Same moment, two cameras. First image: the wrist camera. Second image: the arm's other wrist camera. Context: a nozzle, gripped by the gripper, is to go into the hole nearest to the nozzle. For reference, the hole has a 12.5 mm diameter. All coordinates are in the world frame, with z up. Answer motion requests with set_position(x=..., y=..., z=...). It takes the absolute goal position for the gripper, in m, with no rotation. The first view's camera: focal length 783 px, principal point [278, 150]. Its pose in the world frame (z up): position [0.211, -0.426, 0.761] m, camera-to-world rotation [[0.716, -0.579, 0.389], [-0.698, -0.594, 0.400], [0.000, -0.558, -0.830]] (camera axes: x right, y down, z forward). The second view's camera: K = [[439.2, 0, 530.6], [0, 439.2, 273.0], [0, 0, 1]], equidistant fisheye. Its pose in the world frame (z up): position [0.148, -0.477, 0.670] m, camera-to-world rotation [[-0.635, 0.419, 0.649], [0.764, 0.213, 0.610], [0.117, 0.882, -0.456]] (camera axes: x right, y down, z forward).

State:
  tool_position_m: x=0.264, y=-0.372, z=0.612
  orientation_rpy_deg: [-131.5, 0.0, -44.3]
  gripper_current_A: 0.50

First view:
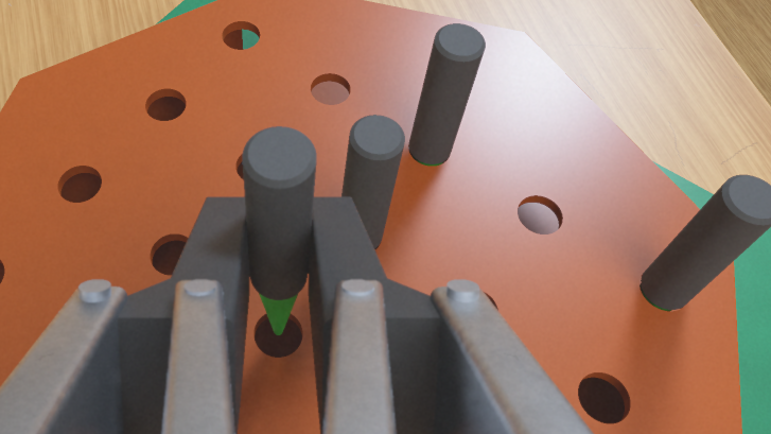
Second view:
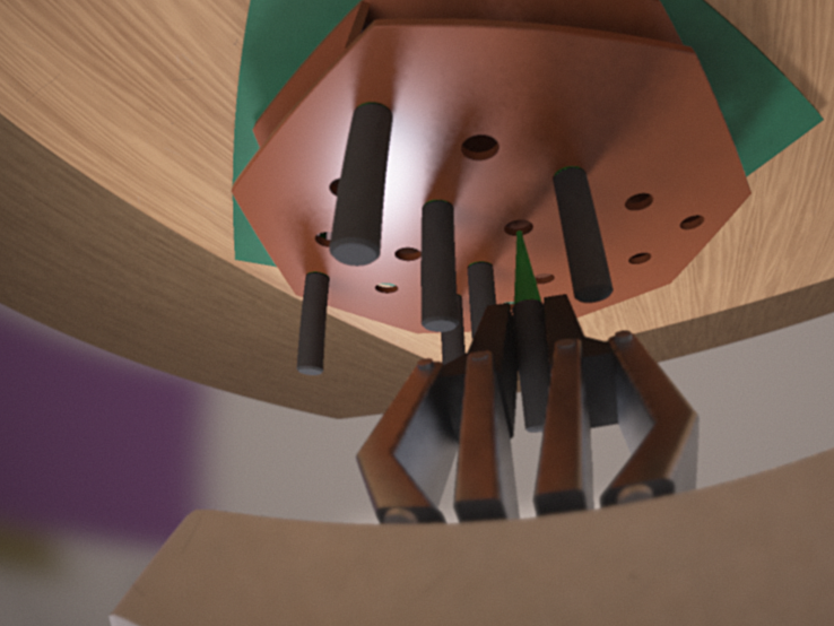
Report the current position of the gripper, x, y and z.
x=0.264, y=-0.372, z=0.612

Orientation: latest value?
[-131.5, 0.0, -44.3]

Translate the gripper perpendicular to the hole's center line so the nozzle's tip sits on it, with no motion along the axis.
set_position(x=0.264, y=-0.372, z=0.612)

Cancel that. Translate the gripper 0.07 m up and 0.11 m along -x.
set_position(x=0.154, y=-0.372, z=0.682)
